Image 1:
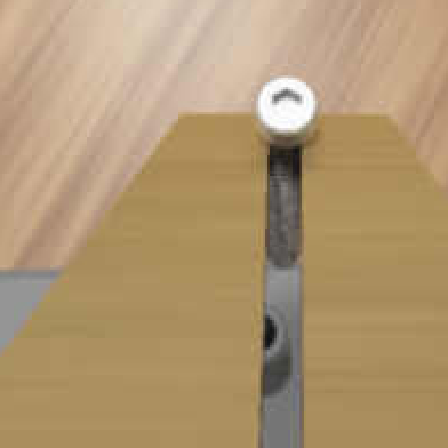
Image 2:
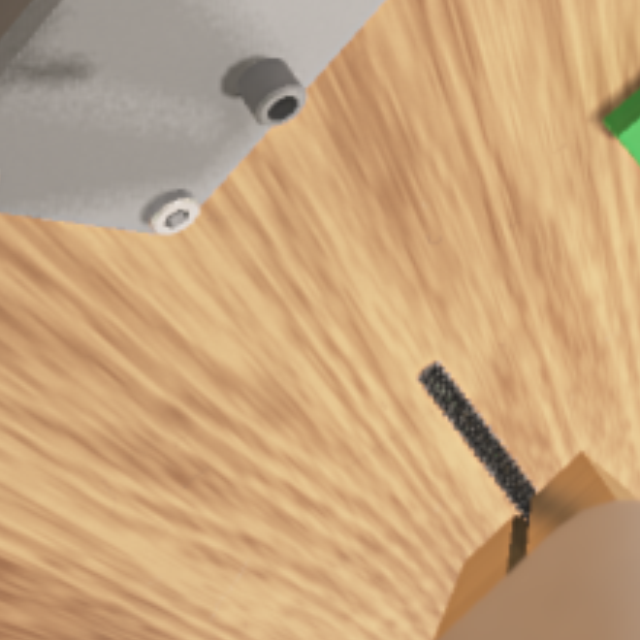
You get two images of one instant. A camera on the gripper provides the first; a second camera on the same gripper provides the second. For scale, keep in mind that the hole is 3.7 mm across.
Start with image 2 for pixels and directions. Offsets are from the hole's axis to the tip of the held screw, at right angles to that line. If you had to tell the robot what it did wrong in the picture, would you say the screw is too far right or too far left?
I'd say it's too far left.
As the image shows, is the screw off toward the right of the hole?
No
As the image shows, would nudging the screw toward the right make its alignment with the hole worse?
No
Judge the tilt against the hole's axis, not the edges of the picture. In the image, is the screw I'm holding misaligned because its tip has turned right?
No
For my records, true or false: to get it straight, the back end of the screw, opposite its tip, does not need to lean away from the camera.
True
